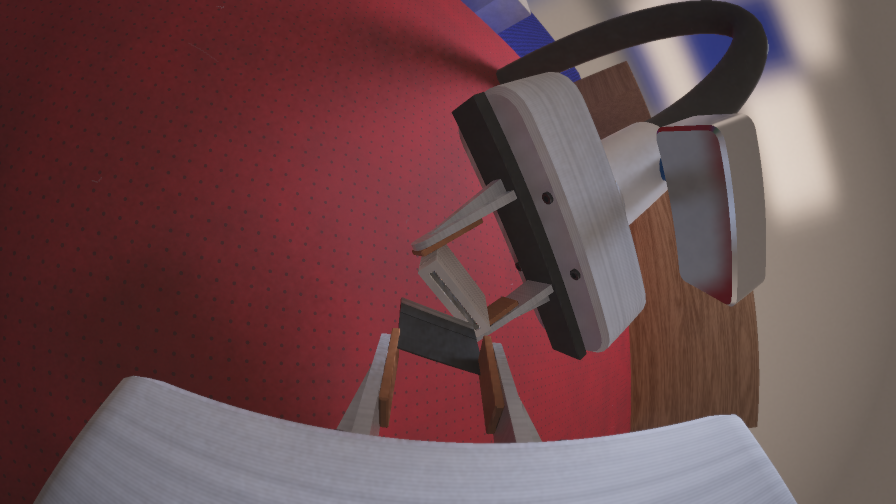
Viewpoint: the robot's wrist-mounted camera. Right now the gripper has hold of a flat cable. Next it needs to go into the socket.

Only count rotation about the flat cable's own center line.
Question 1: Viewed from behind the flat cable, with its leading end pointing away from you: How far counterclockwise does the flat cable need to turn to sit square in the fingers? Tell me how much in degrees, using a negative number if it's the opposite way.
19
